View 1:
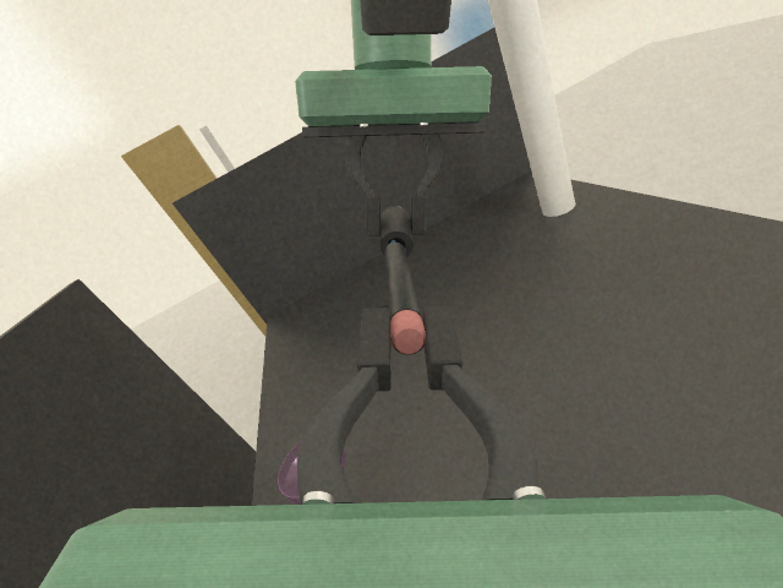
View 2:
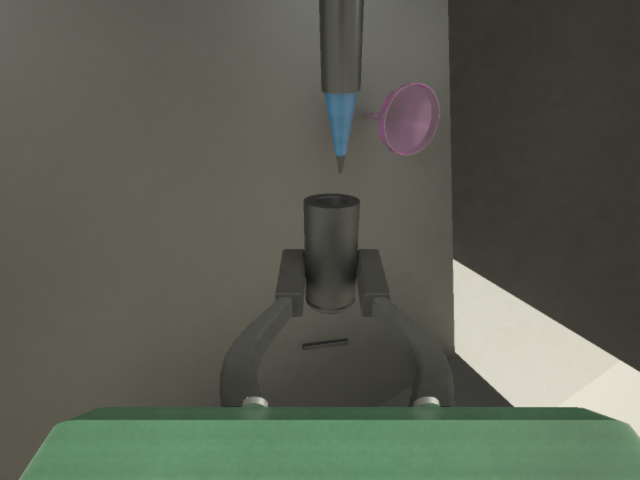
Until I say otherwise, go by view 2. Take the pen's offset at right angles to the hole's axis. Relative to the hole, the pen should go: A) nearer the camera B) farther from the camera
B

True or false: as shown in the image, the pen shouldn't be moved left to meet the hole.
False

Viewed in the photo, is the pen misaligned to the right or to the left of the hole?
Right

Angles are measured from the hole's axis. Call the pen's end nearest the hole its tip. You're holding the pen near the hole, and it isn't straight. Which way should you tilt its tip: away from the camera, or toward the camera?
toward

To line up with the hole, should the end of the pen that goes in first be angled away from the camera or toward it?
toward
